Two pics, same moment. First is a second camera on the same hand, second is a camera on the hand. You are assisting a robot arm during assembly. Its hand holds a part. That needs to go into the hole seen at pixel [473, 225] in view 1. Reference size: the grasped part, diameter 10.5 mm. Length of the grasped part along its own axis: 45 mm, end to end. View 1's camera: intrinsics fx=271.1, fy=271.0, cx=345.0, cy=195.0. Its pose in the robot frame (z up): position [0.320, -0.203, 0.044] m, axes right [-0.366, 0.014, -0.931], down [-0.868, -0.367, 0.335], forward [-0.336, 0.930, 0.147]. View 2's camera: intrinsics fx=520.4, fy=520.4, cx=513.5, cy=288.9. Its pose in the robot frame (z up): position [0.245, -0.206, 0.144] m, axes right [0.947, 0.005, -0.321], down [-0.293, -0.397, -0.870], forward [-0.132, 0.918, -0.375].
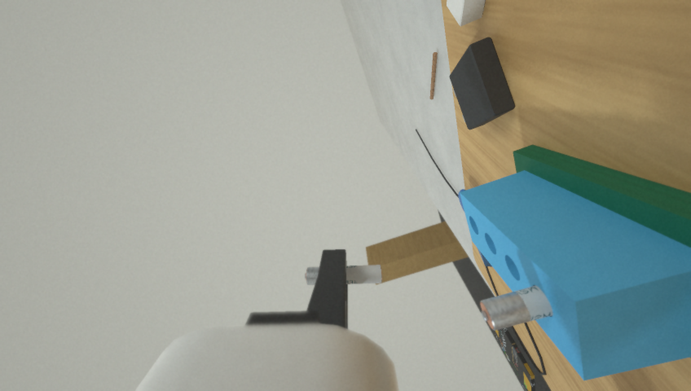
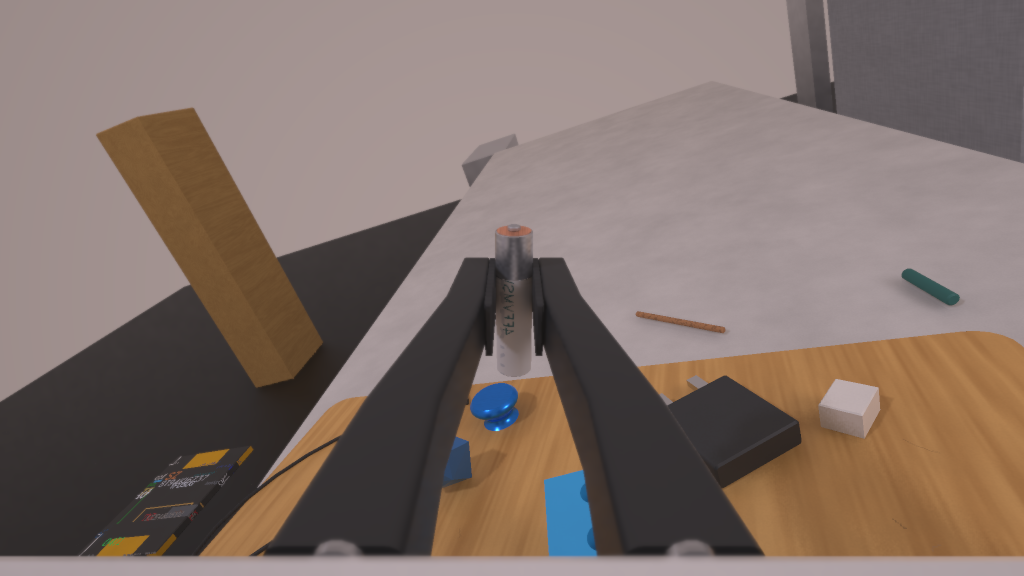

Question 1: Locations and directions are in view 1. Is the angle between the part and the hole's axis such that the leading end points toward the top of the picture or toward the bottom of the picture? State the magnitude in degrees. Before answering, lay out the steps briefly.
Leading end at (381,273)
30 mm back along its center line: (330,275)
If it were straight, that would be at (334,288)
The difference has a component of 13.5 px toward the top of the picture
At about 1.73 px/mm, that's 13.5 / 1.73 = 7.8 mm
Its rear end leans asin(7.8 / 30) = 15° that way, so its leading end points toward the bottom of the picture
=> 15° down

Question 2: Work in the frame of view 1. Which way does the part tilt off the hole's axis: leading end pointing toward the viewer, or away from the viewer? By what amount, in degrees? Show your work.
If it were straight, the part would be seen about 97° from end-on
It's seen about 85° from end-on
Its rear end leans 97 - 85 = 12° toward the viewer, so its leading end points away from the viewer
=> 12° away

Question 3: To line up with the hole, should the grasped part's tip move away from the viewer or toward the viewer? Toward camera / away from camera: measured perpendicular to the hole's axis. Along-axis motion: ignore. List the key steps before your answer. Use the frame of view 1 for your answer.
View 1: leading end at (381,273), hole at (473,225)
View 2: leading end at (514,368), hole at (595,490)
Let g be the gap along the axis, d the offset away from view 1's camera, and s the offset downward in view 1
s ≈ 10.4 mm
In view 1 it looks 57.7 mm out along the axis: 0.97 g + 0.23 d - 0.01 s = 57.7
In view 2 it looks -10.7 mm across the axis (right is positive): -0.48 d - 0.88 s = -10.7
Solving: g = 58.8 mm, d = 3.2 mm
=> Toward
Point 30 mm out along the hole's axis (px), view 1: (421,241)
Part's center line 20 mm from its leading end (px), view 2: (514,309)
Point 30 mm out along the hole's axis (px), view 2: (571,424)
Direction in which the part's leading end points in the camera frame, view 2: [0.00, 0.92, 0.40]
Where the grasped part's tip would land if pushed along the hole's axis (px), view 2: (567,504)
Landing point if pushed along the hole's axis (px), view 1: (480,243)
